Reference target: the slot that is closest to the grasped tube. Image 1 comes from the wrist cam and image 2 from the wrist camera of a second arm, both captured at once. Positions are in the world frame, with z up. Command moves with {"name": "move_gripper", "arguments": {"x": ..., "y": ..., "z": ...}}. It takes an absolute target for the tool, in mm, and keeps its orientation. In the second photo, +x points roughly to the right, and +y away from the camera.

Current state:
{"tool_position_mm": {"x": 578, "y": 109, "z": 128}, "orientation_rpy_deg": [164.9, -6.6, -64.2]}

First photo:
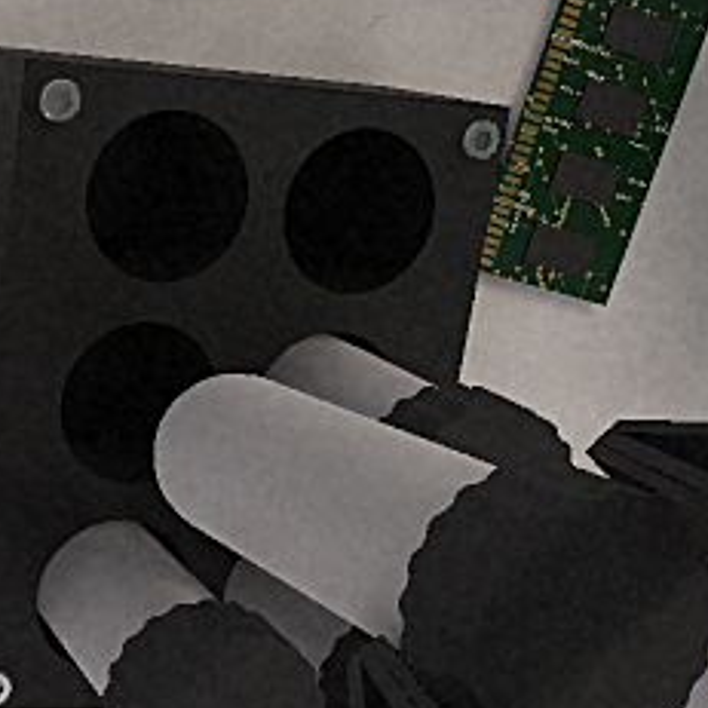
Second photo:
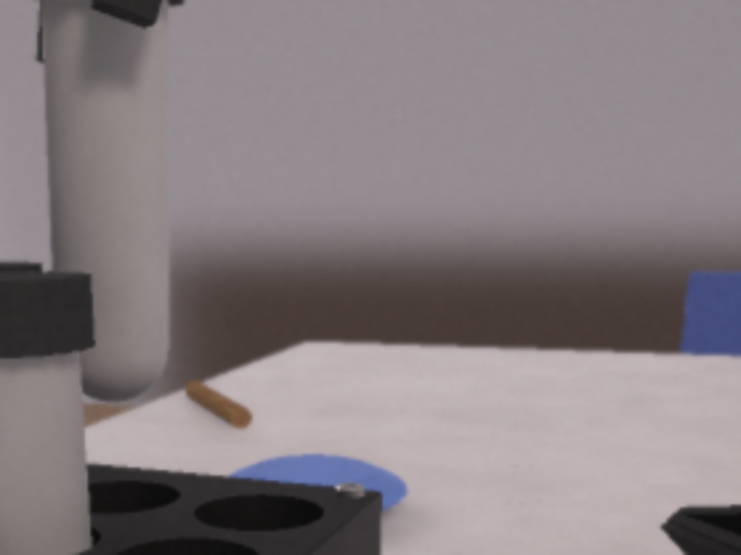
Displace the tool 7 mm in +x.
{"name": "move_gripper", "arguments": {"x": 585, "y": 109, "z": 128}}
